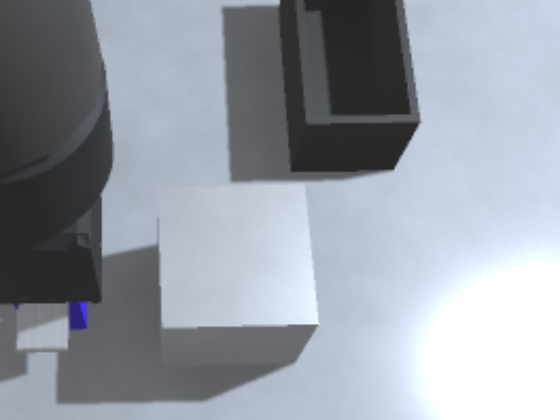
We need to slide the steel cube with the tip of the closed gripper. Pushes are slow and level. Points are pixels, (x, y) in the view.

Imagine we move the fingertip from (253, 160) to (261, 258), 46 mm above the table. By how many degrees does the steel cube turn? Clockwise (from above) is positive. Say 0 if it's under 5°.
16

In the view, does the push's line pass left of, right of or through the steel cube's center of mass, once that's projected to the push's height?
Right of it

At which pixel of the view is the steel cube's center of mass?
(229, 279)

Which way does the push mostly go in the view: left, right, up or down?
down
